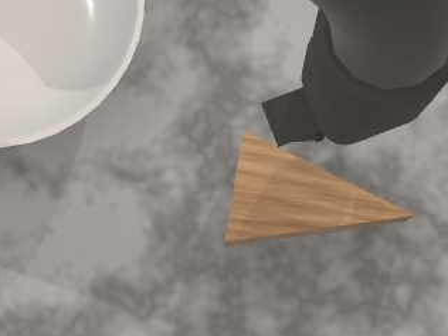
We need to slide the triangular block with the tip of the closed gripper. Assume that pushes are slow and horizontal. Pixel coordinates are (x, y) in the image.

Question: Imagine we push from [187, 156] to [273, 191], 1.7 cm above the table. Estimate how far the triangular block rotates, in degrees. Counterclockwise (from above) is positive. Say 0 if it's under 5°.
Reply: 0

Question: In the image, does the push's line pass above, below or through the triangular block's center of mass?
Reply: Through it

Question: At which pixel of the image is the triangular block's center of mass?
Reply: [292, 199]

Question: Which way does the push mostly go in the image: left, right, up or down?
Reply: right
